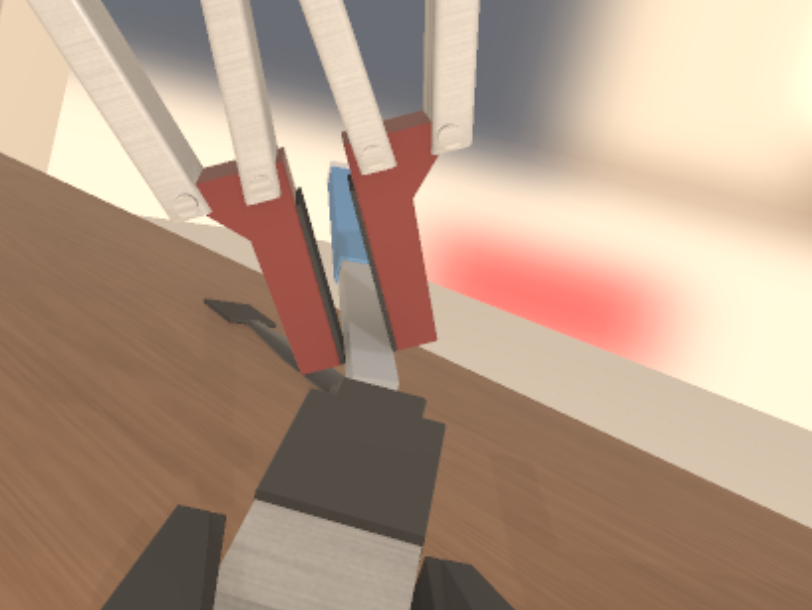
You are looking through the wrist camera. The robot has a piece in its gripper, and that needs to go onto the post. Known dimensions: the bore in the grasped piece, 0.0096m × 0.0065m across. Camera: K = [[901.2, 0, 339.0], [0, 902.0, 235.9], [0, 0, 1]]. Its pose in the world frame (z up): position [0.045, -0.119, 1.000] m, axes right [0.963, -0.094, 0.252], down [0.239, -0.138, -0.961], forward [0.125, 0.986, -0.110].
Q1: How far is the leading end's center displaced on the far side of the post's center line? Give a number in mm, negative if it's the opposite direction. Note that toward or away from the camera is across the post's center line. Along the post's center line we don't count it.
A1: -3.7

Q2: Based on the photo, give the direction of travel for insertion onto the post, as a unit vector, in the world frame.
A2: [0.01, 0.98, 0.20]

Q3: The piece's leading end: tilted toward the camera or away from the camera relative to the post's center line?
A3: away

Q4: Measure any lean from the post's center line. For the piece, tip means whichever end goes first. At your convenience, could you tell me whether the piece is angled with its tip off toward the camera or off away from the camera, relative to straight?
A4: Away

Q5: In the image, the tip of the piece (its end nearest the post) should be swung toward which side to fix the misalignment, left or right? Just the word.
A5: left

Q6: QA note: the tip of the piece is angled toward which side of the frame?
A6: Right

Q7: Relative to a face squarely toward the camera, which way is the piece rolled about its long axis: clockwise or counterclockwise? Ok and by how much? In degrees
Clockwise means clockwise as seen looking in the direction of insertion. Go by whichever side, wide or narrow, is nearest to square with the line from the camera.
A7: counterclockwise, 6 degrees

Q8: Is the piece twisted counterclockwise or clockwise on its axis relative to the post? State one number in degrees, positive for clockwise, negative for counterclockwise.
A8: 0

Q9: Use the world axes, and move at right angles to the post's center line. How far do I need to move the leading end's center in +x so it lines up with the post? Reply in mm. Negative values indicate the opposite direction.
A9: 1.2
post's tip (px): [373, 392]
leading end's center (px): [377, 417]
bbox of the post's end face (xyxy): [347, 375, 399, 409]
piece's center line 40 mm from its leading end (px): [330, 555]
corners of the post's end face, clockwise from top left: [353, 375], [399, 382], [392, 409], [347, 402]
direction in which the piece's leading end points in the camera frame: [0.20, -0.27, 0.94]
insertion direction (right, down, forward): [-0.03, -0.32, 0.95]

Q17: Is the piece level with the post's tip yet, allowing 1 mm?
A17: no
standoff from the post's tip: 15.7 mm
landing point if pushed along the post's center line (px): [372, 375]
